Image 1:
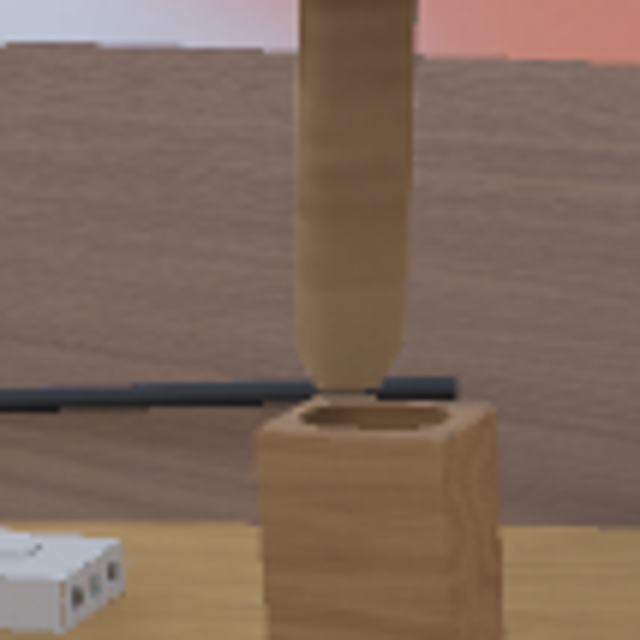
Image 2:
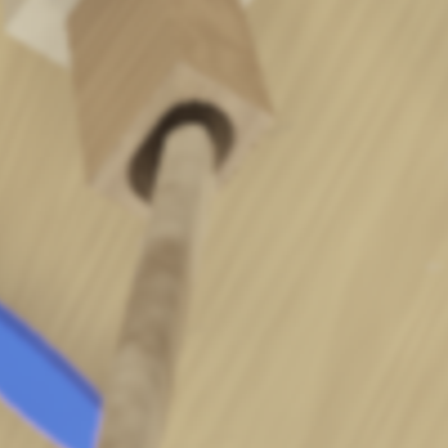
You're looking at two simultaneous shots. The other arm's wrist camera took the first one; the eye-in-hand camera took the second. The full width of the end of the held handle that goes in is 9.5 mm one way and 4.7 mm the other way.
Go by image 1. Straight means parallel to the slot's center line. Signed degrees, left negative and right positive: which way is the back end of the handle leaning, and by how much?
+4°
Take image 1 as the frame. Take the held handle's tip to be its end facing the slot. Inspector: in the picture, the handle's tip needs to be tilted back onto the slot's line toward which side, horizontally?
Right
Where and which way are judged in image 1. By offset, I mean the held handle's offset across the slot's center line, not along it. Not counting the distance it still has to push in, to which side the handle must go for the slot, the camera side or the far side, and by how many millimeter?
To the camera side, 0.8 mm.
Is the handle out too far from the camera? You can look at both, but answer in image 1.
Yes
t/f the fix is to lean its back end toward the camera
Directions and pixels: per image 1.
false
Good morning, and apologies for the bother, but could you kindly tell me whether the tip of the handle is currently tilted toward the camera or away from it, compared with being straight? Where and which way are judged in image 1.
Away
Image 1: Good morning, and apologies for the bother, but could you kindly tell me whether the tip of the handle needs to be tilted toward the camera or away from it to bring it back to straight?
Toward
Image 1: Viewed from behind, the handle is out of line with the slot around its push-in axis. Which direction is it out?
Counterclockwise
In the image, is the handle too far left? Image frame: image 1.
Yes
